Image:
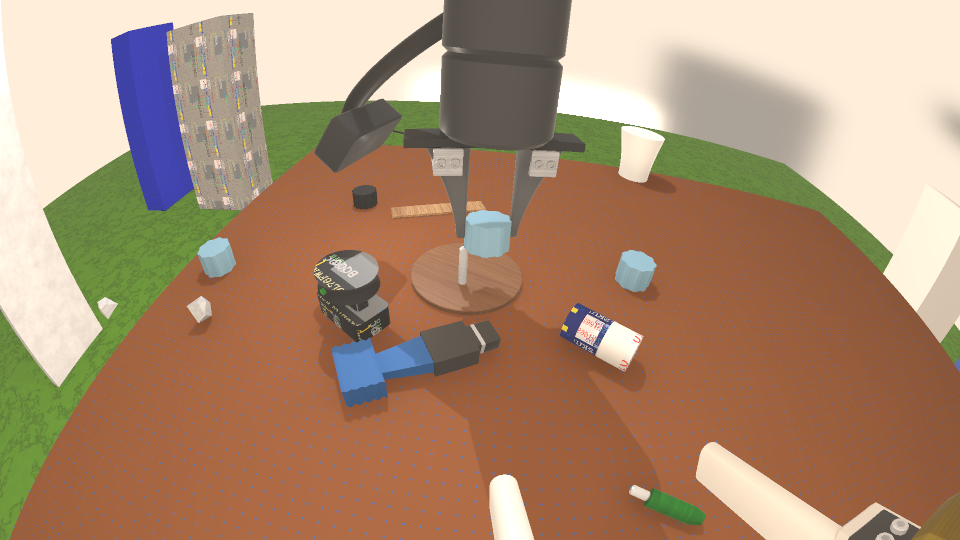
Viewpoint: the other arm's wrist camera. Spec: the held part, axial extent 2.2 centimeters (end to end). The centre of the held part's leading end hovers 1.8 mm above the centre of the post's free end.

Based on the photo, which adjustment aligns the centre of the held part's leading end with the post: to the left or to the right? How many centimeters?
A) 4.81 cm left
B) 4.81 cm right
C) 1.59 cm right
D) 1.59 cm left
D
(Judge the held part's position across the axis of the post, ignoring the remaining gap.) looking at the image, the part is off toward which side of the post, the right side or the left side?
the right side
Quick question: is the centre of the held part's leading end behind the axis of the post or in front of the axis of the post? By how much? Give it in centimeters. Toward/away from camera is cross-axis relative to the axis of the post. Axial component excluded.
in front, 0.05 cm
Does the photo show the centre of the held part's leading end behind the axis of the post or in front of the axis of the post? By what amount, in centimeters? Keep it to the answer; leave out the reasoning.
in front, 0.05 cm
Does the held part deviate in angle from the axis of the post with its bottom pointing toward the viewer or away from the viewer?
toward
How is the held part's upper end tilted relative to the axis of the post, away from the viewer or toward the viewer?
away
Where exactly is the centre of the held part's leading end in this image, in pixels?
[486, 247]
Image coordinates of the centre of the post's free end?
[464, 247]
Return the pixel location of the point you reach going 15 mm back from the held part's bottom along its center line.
[487, 227]
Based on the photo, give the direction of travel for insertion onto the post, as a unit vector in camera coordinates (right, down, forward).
[-0.07, 0.80, 0.59]
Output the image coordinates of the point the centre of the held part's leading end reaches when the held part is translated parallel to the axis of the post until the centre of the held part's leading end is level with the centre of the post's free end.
[486, 249]
